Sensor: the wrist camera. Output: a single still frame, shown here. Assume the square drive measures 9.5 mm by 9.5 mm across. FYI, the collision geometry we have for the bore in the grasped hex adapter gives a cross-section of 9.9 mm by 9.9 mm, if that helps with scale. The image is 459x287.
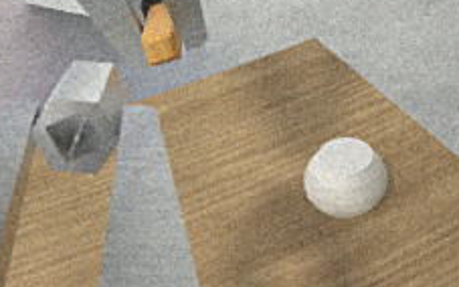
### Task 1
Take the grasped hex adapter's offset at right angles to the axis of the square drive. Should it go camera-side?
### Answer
Yes.
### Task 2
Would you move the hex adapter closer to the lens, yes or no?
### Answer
Yes
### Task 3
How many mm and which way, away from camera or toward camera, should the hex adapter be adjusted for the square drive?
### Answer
9.2 mm toward the camera.
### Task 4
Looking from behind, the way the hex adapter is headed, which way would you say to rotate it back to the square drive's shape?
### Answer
Clockwise.
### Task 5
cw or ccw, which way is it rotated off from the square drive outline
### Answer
ccw
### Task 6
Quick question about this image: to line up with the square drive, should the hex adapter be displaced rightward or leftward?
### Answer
It should be displaced rightward.
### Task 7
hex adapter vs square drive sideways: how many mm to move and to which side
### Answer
14.6 mm, right
